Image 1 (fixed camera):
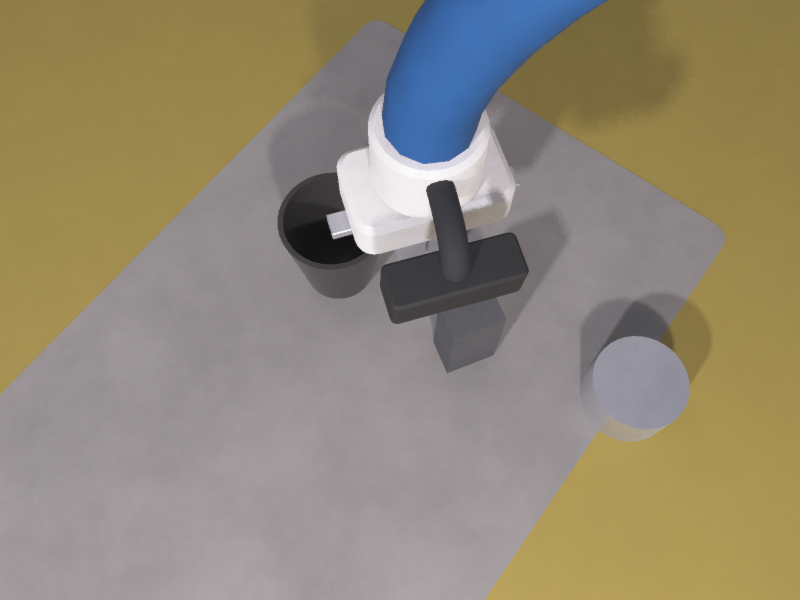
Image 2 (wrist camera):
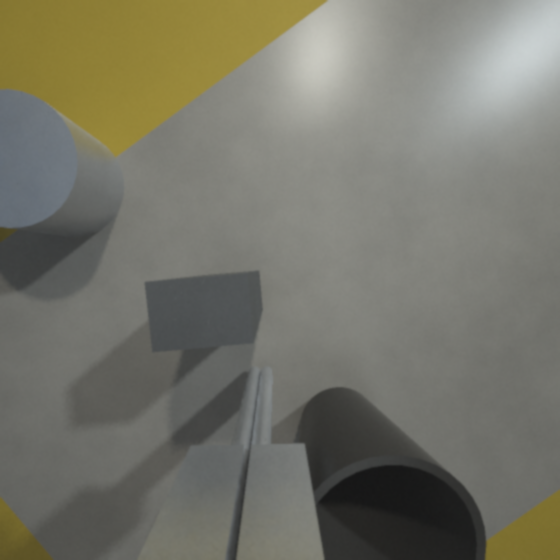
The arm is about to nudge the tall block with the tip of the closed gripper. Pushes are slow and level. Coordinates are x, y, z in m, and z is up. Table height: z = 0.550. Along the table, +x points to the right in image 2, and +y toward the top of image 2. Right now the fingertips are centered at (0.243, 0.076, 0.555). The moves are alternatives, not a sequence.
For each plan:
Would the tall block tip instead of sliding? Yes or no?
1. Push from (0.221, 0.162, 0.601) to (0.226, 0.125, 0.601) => Yes
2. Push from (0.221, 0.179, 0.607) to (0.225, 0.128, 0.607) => Yes
